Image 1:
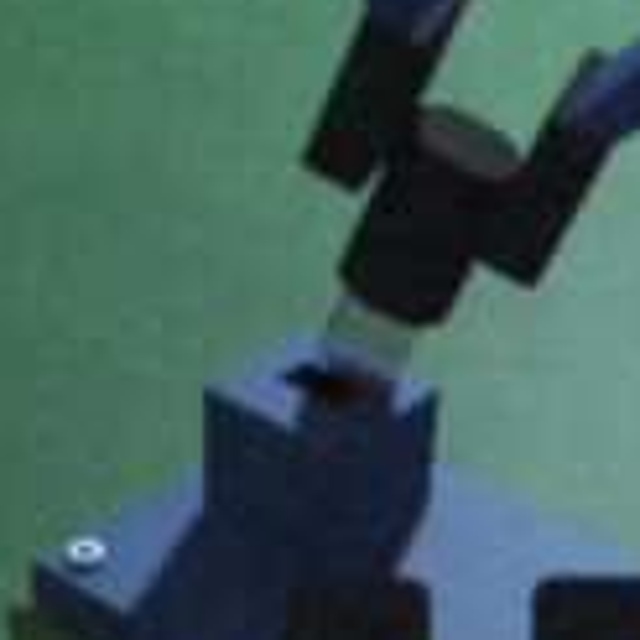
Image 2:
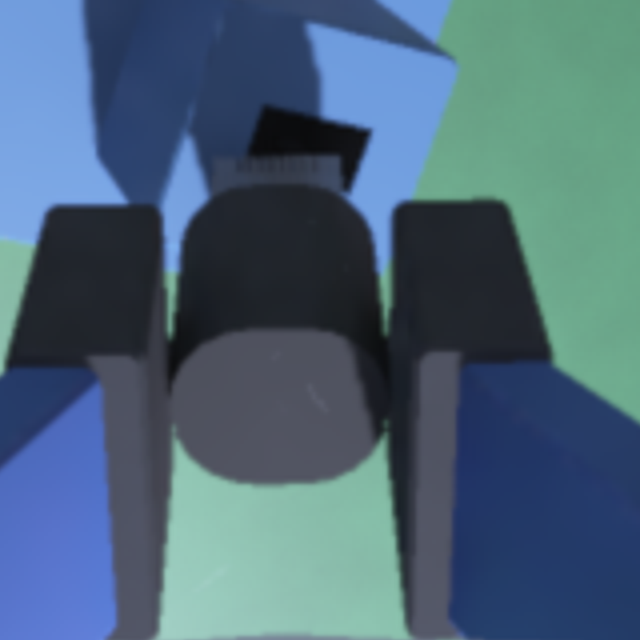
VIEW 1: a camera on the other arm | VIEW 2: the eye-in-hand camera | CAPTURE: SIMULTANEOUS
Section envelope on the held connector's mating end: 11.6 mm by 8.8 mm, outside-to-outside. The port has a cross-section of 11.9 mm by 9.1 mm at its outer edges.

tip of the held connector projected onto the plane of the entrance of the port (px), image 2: (269, 180)
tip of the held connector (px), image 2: (276, 188)
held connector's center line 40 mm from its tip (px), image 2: (279, 397)
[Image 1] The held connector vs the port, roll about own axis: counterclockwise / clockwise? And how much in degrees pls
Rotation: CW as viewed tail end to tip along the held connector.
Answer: counterclockwise, 20°
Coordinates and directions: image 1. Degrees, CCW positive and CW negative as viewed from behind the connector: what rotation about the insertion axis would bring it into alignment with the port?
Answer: -20°
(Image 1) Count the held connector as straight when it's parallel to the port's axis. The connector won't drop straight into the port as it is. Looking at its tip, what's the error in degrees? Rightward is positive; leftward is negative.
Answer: -18°
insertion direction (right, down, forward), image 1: [-0.08, 0.81, 0.59]
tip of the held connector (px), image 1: (354, 369)
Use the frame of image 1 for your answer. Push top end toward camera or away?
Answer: away
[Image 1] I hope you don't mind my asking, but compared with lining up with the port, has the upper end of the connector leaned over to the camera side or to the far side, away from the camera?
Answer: Camera side
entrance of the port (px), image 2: (307, 150)
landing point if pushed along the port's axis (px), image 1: (353, 381)
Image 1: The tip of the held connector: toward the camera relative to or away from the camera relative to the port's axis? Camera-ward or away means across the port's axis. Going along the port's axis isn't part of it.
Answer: away
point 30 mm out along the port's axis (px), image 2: (436, 281)
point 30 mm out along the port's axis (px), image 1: (331, 197)
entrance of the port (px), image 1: (323, 384)
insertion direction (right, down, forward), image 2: [-0.33, -0.36, 0.87]
